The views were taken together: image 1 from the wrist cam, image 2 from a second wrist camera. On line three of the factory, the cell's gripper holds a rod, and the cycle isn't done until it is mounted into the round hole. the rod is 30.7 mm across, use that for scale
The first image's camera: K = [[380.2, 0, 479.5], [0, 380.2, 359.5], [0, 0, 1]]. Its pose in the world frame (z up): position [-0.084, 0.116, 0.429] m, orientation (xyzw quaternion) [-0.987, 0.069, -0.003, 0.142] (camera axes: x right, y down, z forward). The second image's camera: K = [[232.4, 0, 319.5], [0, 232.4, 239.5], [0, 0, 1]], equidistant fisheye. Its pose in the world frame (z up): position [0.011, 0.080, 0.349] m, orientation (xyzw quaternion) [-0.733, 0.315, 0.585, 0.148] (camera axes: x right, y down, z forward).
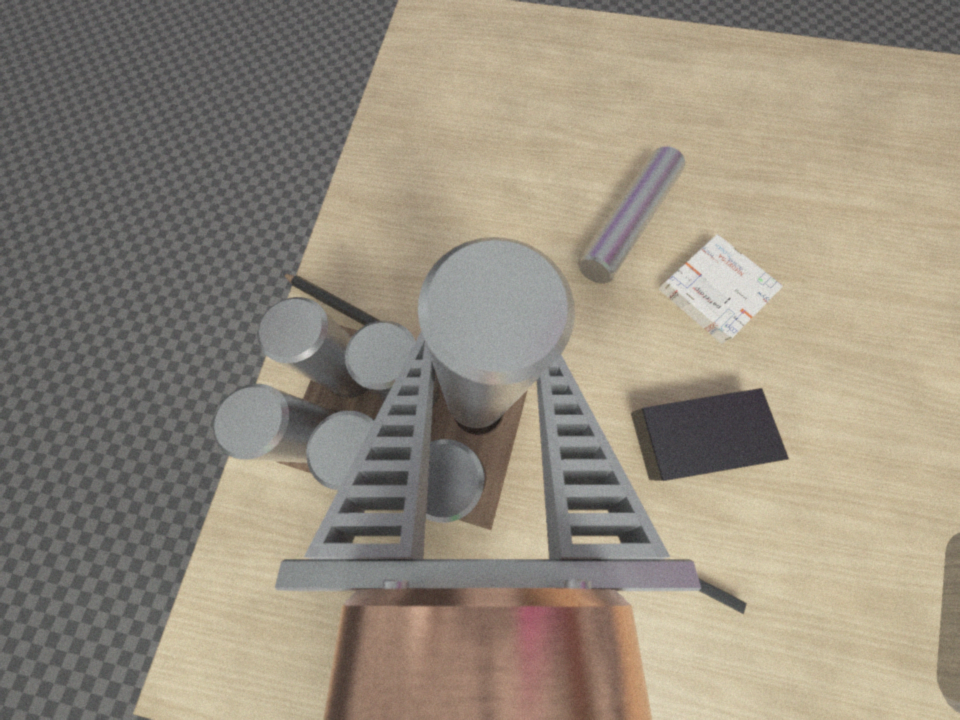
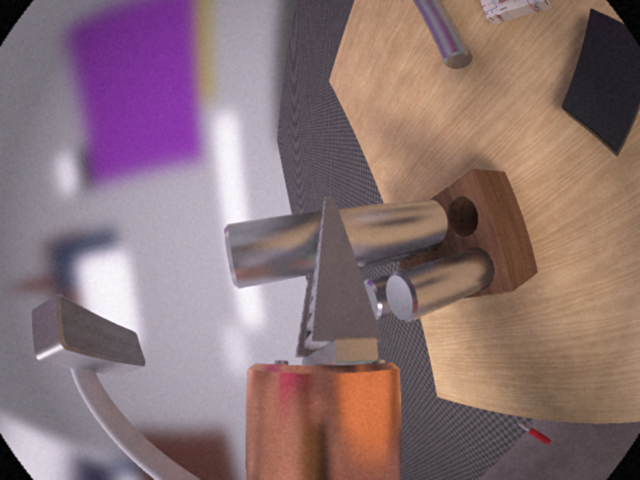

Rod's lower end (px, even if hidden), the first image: [476, 398]

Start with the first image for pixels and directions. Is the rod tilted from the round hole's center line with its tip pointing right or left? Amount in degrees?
3° left
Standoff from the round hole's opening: 34 mm
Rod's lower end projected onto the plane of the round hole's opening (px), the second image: [461, 217]
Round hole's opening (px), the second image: [461, 217]

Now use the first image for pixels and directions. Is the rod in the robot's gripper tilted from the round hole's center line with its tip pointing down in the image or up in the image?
Up
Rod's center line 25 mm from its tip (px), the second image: [405, 226]
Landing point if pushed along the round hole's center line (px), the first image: [477, 408]
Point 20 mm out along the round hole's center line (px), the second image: [445, 219]
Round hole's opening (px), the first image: [477, 408]
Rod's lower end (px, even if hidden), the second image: [432, 221]
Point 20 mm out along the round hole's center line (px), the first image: [476, 402]
